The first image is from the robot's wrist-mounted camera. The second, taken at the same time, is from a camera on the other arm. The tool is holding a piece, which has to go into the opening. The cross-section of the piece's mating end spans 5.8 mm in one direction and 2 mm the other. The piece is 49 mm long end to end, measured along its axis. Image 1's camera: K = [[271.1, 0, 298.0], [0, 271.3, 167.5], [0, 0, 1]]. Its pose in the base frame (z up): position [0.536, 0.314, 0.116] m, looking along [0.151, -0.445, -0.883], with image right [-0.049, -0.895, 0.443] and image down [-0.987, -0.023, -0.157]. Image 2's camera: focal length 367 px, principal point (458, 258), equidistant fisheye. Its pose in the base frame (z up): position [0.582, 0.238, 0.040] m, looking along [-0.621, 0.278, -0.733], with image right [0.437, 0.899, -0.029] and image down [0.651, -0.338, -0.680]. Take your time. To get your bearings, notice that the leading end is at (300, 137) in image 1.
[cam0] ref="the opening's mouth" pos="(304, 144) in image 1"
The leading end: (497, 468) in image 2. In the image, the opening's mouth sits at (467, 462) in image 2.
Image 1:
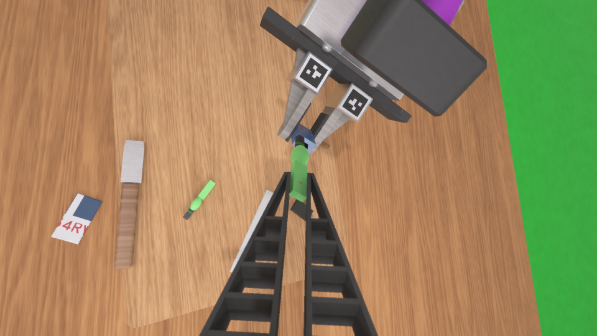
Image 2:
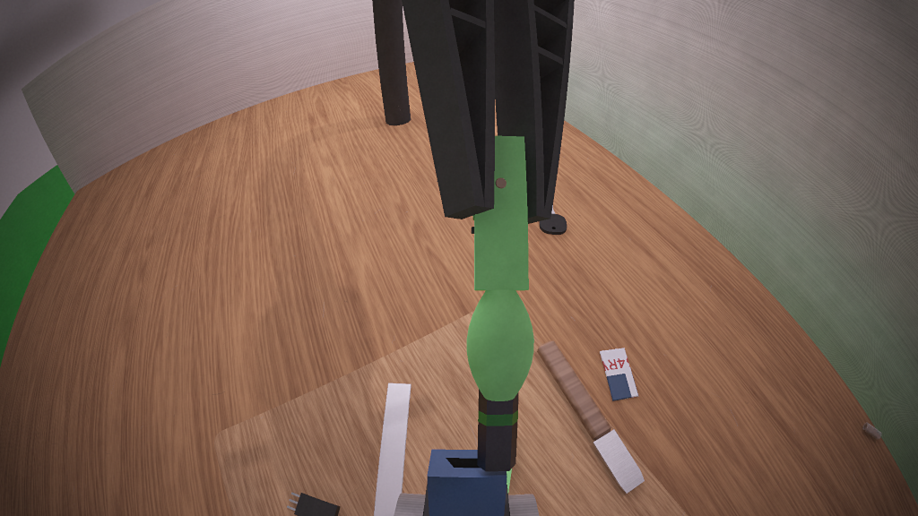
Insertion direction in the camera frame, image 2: [0.00, 1.00, 0.08]
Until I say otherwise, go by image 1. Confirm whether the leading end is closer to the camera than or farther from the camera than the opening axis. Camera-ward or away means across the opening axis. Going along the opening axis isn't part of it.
Closer
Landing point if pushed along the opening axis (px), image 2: (496, 473)
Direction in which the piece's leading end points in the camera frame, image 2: [-0.01, 0.99, -0.11]
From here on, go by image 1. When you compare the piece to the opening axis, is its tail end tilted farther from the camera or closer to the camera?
Farther
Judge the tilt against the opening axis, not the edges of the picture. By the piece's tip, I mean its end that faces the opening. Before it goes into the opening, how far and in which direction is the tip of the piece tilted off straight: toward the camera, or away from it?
7° toward the camera
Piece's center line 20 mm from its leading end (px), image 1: (299, 157)
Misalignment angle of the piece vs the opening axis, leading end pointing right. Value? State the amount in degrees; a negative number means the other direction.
8
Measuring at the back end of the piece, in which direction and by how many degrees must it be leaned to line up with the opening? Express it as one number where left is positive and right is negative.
-8°
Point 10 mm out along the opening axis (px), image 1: (305, 151)
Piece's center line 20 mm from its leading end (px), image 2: (500, 336)
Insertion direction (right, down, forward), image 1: [-0.07, -0.47, 0.88]
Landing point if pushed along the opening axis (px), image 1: (300, 136)
